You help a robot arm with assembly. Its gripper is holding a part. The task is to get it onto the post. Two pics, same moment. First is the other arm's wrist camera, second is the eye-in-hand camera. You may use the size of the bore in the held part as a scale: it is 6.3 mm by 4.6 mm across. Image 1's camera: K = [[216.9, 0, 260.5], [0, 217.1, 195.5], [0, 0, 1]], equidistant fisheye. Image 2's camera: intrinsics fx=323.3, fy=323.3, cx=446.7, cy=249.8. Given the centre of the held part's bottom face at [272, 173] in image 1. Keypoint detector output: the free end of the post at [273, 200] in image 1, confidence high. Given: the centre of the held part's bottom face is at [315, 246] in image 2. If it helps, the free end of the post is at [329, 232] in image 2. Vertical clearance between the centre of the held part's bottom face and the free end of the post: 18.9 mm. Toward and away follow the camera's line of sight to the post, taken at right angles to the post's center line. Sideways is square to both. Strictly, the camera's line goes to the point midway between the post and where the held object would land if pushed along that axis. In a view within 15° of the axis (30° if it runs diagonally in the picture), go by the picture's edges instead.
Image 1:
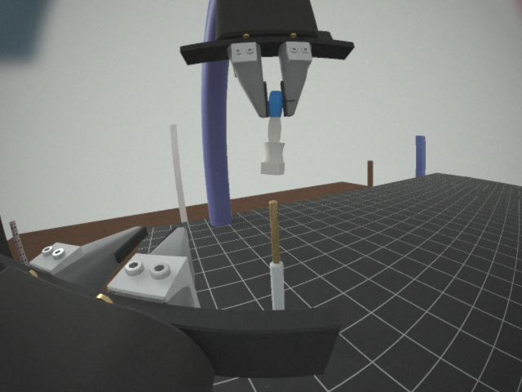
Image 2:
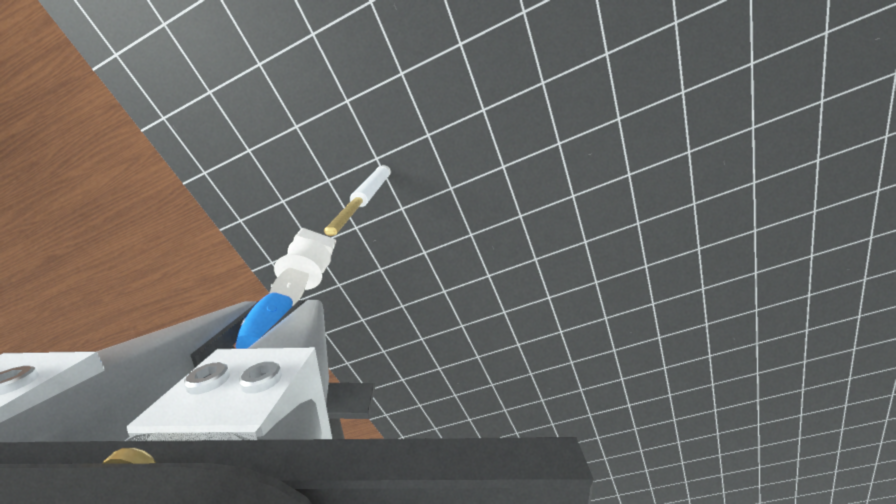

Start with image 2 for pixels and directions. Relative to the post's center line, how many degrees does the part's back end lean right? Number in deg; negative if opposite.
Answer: +5

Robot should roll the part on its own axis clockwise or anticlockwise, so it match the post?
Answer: anticlockwise

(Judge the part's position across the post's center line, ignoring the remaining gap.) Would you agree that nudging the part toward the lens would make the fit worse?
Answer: Yes

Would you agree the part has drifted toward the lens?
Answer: Yes

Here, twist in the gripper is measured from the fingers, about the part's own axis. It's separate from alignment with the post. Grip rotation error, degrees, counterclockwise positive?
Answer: -27°

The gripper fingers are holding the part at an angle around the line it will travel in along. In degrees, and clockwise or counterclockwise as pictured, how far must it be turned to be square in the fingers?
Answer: 27 degrees, counterclockwise

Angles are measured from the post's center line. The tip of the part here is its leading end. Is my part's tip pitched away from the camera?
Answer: Yes.
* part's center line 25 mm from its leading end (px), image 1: [274, 138]
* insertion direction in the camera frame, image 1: [0.07, 0.97, 0.21]
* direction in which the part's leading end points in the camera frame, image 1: [-0.04, 0.98, 0.21]
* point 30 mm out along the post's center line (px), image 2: [302, 263]
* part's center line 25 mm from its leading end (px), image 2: [295, 277]
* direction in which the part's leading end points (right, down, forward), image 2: [-0.10, -0.43, 0.90]
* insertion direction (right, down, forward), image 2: [0.02, -0.44, 0.90]
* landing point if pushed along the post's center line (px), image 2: [331, 228]
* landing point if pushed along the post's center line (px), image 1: [274, 200]
